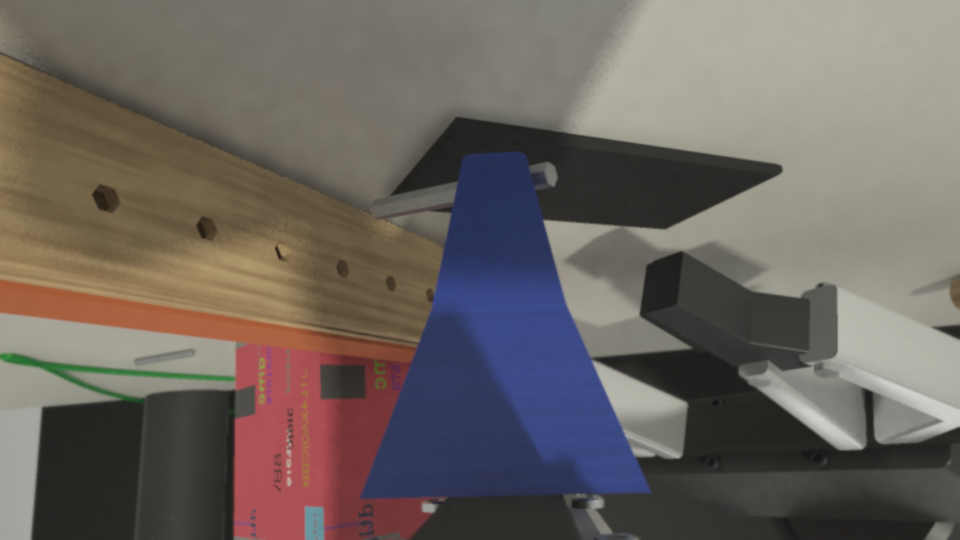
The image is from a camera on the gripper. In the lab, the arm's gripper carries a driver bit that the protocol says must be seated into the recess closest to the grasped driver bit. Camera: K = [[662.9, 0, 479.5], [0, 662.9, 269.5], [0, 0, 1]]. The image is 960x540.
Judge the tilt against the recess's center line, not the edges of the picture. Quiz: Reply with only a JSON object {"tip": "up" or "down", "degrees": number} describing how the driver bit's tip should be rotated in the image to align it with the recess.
{"tip": "down", "degrees": 3}

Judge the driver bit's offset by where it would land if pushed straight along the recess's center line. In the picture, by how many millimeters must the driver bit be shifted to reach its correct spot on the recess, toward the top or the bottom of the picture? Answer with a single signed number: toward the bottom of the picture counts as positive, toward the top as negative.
+2.5 mm

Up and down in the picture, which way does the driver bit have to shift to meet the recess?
Down

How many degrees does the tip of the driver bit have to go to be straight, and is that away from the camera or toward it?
10°, toward the camera

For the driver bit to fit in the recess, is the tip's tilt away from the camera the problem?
Yes

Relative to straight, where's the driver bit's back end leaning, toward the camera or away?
It's leaning toward the camera.

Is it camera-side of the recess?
No.

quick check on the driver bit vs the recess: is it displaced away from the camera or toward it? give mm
away from the camera, 2.2 mm
